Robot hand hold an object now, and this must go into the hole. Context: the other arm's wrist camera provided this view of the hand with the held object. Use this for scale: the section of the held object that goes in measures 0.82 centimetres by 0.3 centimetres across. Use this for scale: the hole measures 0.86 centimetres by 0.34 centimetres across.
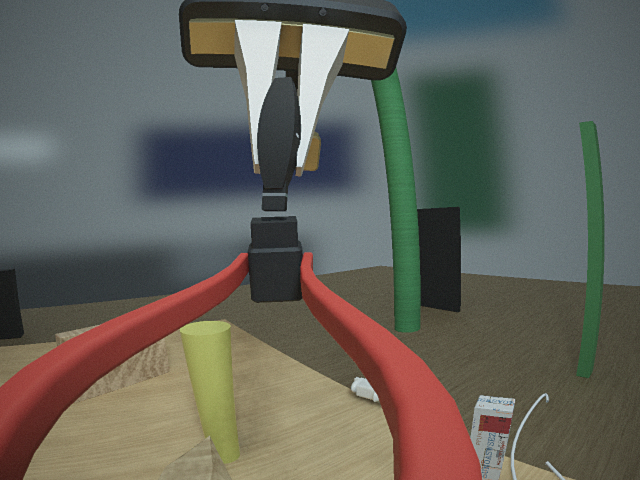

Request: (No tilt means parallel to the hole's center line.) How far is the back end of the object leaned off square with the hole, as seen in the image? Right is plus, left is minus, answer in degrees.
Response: 6°

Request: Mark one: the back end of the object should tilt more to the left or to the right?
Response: left

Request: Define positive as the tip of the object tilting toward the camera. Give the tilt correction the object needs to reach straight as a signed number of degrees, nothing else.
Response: -19
